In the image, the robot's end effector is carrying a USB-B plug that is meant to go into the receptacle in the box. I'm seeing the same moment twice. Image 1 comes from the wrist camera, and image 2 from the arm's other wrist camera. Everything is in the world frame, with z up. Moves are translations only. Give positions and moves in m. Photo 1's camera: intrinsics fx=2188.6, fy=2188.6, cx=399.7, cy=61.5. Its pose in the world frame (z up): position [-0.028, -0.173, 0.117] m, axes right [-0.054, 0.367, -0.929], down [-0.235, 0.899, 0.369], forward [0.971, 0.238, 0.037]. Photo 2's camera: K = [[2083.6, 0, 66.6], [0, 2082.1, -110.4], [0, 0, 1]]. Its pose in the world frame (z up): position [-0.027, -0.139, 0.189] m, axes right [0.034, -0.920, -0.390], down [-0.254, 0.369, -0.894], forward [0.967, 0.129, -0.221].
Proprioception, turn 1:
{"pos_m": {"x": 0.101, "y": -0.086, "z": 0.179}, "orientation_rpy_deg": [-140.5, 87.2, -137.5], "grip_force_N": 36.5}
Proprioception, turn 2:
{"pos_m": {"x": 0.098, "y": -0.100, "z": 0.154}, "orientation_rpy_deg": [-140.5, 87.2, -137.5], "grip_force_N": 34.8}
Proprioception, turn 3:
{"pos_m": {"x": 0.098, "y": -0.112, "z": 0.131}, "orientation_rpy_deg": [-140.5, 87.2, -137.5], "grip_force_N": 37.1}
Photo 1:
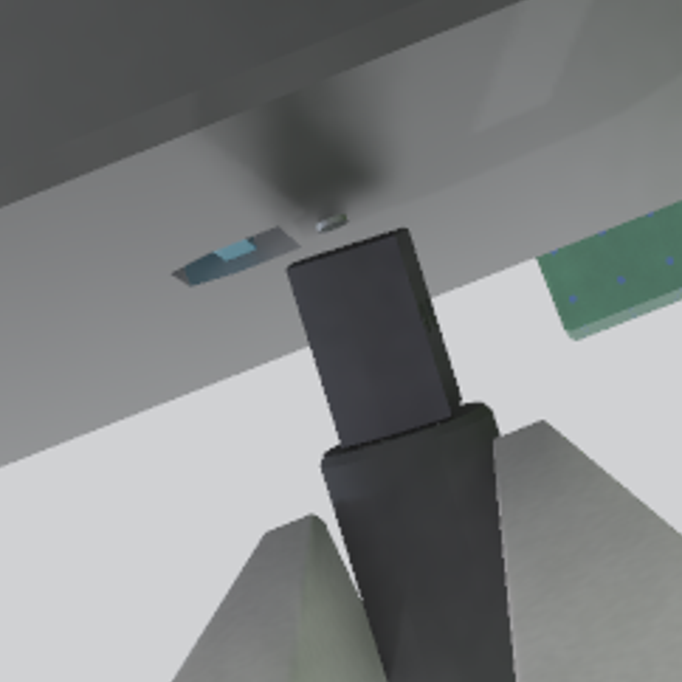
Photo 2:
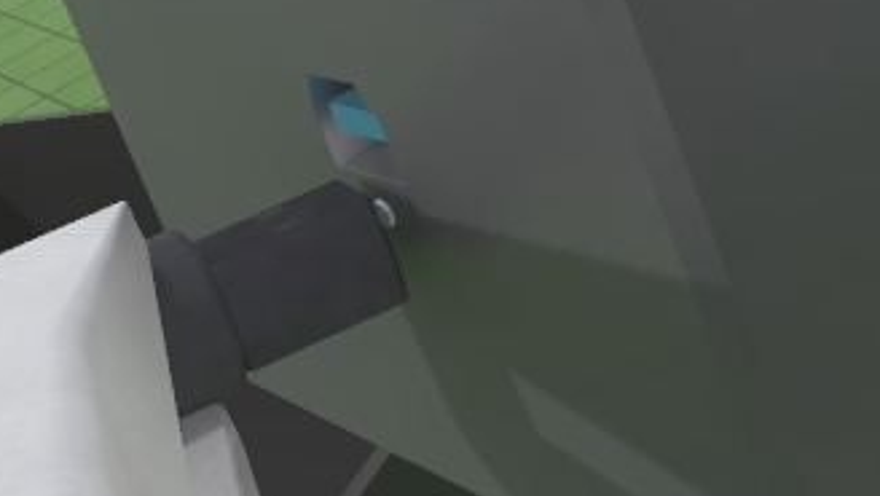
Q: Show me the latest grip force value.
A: 37.1 N

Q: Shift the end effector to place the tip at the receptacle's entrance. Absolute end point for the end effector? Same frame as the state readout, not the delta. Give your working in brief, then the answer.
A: Now at {"x": 0.098, "y": -0.112, "z": 0.131}
Move by {"x": 0.002, "y": -0.001, "z": 0.007}
x: 0.098 + 0.002 = 0.100
y: -0.112 - 0.001 = -0.113
z: 0.131 + 0.007 = 0.138
Answer: {"x": 0.100, "y": -0.113, "z": 0.138}

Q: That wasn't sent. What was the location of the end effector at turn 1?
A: {"x": 0.101, "y": -0.086, "z": 0.179}

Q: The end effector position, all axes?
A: {"x": 0.098, "y": -0.112, "z": 0.131}
